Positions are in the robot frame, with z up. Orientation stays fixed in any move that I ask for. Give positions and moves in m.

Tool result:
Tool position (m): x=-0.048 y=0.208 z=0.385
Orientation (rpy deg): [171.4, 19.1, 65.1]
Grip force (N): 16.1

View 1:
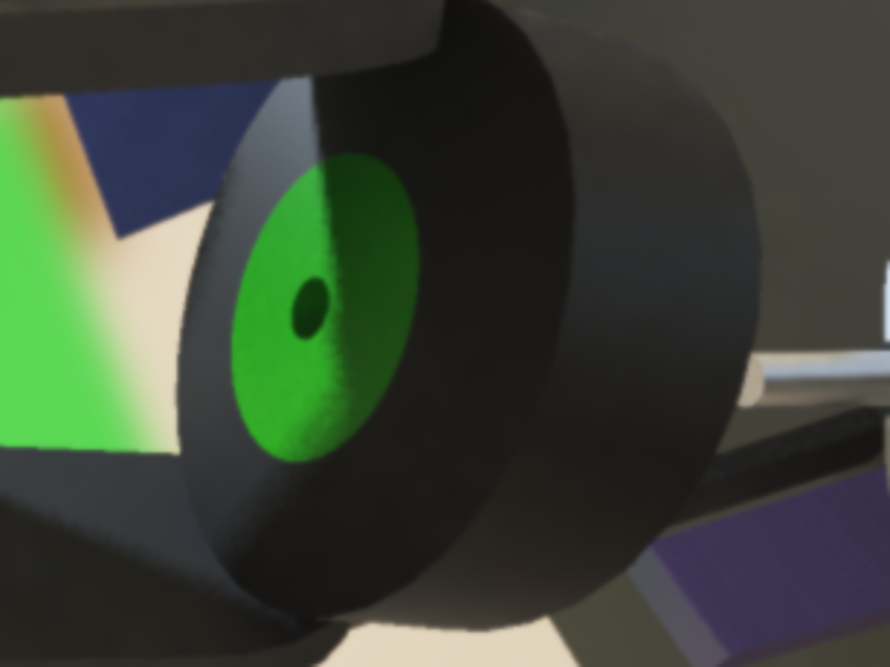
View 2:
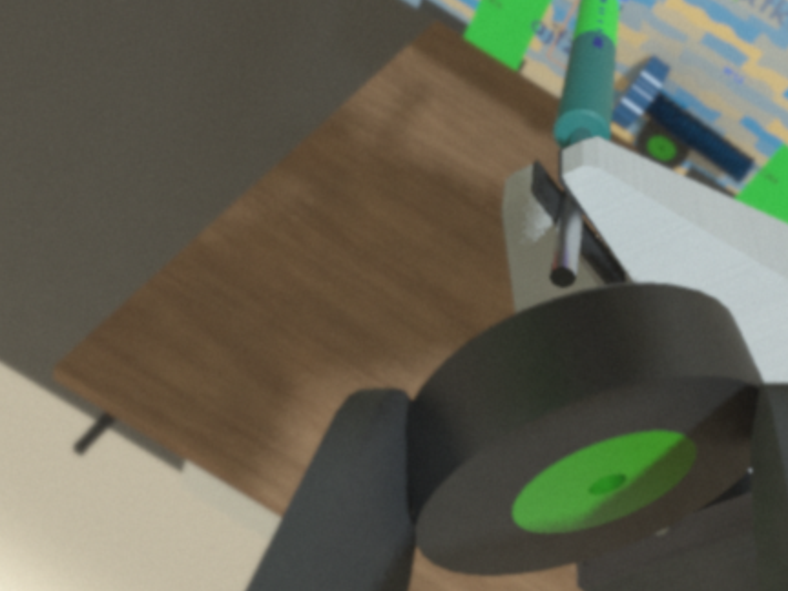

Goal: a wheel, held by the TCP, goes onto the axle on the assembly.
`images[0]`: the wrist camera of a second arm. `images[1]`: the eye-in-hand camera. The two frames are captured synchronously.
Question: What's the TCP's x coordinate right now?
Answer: -0.048
